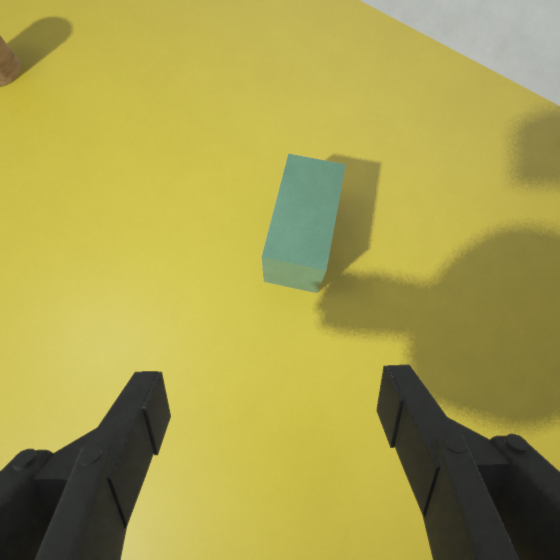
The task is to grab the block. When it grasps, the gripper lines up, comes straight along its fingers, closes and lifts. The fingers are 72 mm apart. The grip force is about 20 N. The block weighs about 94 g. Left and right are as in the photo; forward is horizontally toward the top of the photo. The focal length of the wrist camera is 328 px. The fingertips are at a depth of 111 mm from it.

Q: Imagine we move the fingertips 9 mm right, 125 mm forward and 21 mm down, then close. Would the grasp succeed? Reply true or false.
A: false

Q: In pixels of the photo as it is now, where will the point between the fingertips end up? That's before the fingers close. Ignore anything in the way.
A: [293, 142]

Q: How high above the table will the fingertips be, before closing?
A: 66 mm

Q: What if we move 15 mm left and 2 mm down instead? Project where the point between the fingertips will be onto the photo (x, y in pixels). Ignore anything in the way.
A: [229, 391]

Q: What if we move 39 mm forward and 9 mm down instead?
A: [274, 289]
